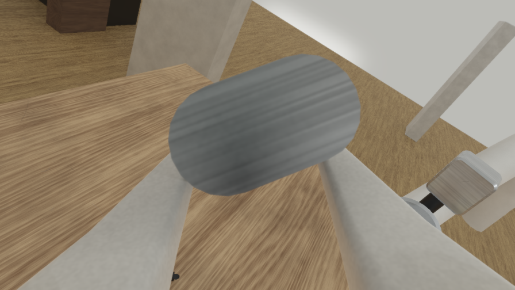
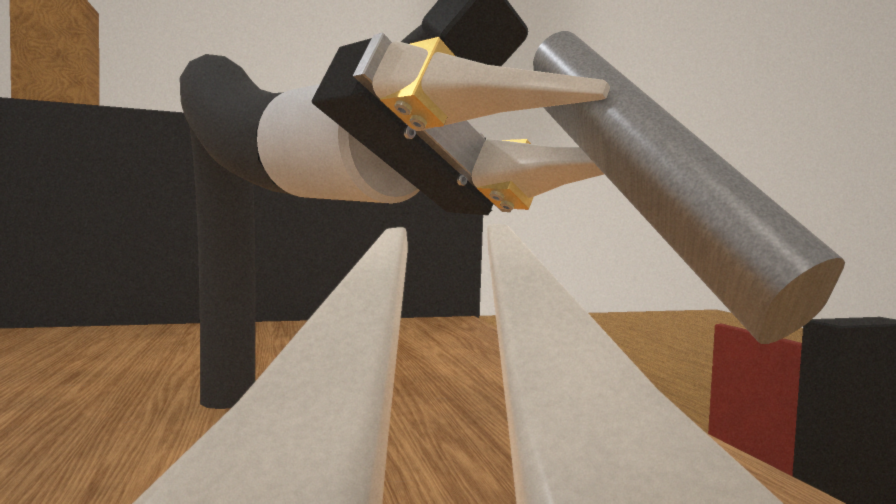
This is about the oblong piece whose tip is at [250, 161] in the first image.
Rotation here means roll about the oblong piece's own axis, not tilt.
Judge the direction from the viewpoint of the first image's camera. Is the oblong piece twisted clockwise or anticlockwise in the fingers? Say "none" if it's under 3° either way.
anticlockwise
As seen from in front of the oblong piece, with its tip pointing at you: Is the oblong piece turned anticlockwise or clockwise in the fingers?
clockwise
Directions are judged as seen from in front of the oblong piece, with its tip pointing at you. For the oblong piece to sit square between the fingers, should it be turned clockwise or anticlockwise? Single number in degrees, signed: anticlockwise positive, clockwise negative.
+20
